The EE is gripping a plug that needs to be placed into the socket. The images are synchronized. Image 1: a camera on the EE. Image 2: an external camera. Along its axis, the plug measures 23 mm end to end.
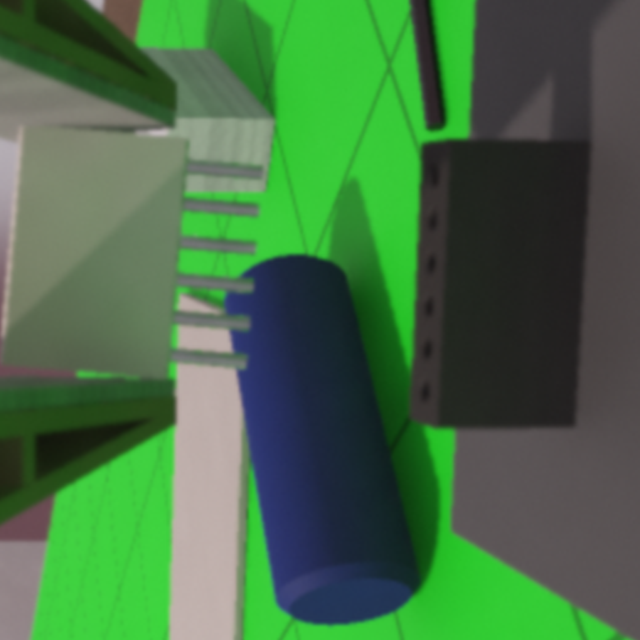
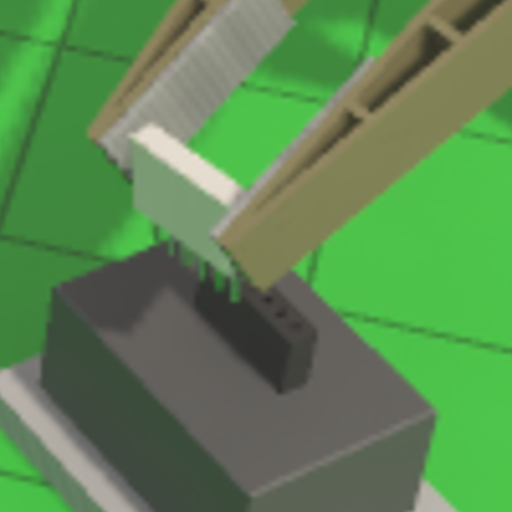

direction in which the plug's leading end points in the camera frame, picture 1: [1.00, 0.09, -0.04]
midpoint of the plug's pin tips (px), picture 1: [253, 267]
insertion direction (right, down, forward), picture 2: [-0.06, 0.77, 0.64]
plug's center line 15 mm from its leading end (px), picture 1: [91, 253]
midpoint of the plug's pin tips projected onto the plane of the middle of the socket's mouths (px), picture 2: [186, 319]

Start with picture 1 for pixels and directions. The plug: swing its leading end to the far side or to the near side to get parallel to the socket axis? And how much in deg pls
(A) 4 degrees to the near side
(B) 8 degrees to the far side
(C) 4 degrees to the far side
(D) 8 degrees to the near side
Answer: B

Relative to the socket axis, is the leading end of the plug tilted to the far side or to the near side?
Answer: near side
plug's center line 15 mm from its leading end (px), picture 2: [191, 199]
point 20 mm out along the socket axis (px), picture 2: [277, 199]
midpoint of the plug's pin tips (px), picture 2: [195, 269]

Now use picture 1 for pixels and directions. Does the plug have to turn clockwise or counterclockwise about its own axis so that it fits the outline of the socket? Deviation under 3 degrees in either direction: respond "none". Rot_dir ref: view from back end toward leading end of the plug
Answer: clockwise

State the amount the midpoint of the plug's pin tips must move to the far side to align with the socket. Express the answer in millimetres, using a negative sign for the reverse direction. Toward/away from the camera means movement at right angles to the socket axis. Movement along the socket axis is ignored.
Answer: -14

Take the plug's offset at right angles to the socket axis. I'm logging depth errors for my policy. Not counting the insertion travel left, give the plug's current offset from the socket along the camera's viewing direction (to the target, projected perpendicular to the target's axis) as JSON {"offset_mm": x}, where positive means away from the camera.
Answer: {"offset_mm": 14}
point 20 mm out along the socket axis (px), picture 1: [188, 282]

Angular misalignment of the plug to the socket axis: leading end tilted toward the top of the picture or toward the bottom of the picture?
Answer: down

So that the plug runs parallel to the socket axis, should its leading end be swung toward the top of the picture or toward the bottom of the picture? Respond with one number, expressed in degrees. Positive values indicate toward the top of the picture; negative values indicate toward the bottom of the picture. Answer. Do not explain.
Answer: 4
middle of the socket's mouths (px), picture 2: [260, 292]
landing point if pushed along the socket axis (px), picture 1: [367, 267]
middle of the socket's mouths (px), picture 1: [428, 283]

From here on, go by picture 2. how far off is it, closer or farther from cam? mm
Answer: closer, 9 mm
